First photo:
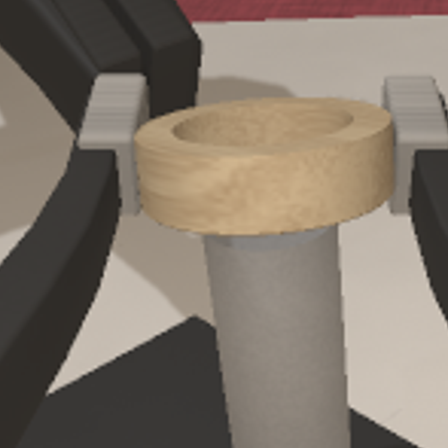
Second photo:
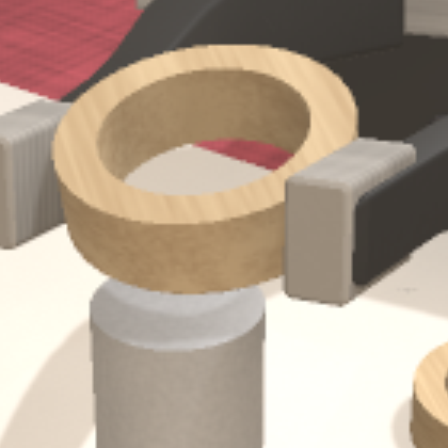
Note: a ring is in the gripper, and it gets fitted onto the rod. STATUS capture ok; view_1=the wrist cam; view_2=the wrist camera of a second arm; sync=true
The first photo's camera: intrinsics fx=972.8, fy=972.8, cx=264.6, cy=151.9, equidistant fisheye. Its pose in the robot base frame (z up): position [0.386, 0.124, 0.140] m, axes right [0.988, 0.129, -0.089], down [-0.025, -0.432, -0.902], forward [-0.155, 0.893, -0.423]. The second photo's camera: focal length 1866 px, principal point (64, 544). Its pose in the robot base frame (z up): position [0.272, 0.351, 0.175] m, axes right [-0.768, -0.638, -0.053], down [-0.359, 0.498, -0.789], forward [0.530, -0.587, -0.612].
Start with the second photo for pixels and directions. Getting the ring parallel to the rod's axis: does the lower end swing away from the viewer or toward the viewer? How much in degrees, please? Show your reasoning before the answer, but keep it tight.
If it were straight, the ring would be seen about 62° from end-on
It's seen about 54° from end-on
Its upper end leans 62 - 54 = 8° toward the viewer, so its lower end points away from the viewer
Final answer: 8° toward
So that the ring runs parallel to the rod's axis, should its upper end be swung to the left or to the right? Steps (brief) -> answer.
Lower end at (212, 200)
10 mm back along its center line: (200, 113)
If it were straight, that would be at (211, 104)
The difference has a component of 11.4 px to the left
At about 10.78 px/mm, that's 11.4 / 10.78 = 1.1 mm
Its upper end leans asin(1.1 / 10) = 6° that way, so its lower end points to the right
Final answer: Right
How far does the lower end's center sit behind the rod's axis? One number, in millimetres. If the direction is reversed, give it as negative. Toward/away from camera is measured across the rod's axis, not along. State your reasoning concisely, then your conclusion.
The second photo: lower end at (212, 200), rod at (177, 304)
The first photo: lower end at (267, 194), rod at (268, 215)
Let g be the gap along the axis, d the offset away from the second photo's camera, and s the offset to the right in the second photo
s ≈ 3.5 mm
In the second photo it looks 9.8 mm out along the axis: 0.86 g + 0.51 d - 0.01 s = 9.8
In the first photo it looks 2.4 mm out along the axis: 0.88 g - 0.43 d - 0.22 s = 2.4
Solving: g = 7.1 mm, d = 7.2 mm
Final answer: 7.2
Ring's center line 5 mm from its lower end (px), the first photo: (264, 151)
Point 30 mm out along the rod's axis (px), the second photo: (171, 2)
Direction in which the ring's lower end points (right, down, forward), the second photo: [0.17, 0.68, 0.72]
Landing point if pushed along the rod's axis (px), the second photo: (212, 265)
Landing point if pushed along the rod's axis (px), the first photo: (273, 248)
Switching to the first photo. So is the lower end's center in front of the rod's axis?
Yes
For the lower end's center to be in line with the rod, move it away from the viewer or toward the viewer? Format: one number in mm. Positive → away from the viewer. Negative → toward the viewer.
8.0
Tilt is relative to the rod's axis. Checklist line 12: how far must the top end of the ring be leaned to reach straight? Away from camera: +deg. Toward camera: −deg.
-11°
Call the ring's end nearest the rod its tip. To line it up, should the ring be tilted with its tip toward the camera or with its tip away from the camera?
Tilt it 11° with its tip away from the camera.
